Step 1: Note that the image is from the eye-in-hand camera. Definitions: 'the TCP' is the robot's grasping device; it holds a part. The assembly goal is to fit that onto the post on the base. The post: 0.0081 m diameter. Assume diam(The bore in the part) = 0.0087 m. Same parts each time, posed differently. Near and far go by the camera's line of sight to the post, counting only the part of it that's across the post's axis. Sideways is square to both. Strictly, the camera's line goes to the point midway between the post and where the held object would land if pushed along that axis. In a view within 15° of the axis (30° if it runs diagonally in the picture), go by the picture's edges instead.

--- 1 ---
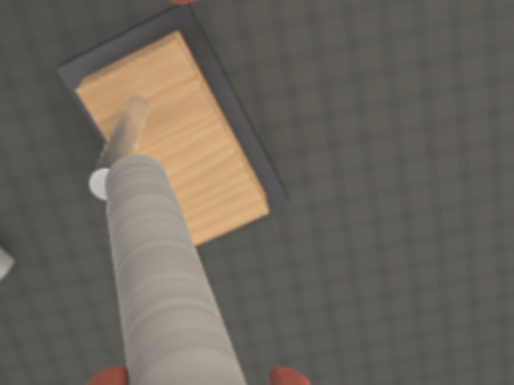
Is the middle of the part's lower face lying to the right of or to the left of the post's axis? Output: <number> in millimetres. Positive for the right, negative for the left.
6.1
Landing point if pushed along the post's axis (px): [137, 177]

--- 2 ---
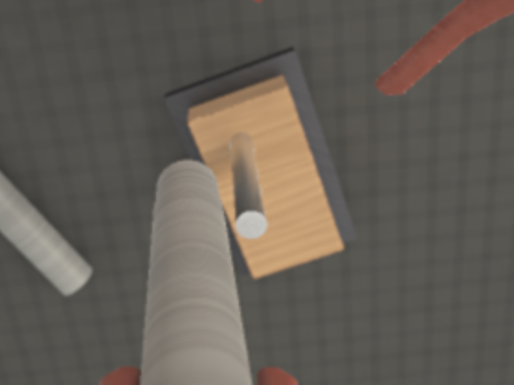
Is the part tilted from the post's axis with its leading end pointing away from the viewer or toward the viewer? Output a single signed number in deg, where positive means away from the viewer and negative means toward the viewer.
1
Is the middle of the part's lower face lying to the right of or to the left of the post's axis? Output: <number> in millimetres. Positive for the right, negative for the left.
-15.4
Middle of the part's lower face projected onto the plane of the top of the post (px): [189, 171]

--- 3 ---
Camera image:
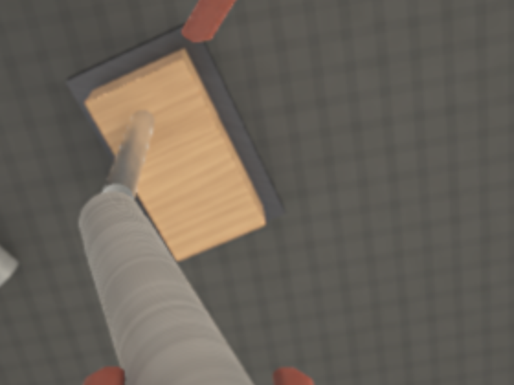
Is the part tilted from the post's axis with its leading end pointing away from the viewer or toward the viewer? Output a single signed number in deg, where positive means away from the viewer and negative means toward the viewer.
13
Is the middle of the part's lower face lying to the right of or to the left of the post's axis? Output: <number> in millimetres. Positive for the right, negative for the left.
0.0
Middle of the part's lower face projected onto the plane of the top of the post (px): [117, 198]
